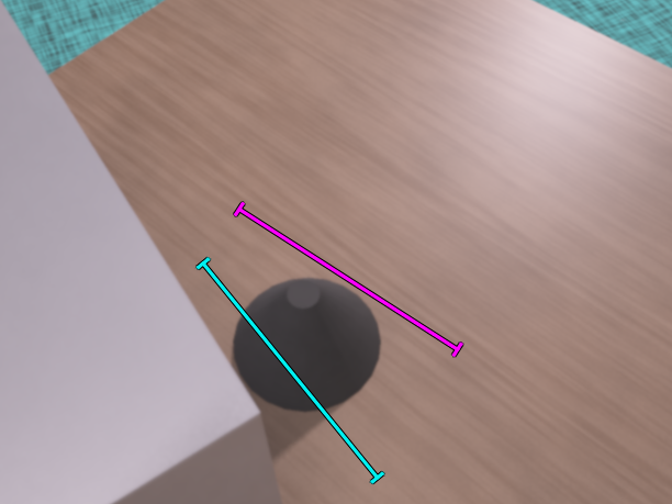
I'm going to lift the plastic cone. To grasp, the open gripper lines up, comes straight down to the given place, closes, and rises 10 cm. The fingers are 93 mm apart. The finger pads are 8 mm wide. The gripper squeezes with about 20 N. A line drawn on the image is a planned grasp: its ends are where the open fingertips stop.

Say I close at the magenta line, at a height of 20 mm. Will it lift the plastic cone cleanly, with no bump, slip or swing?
No.
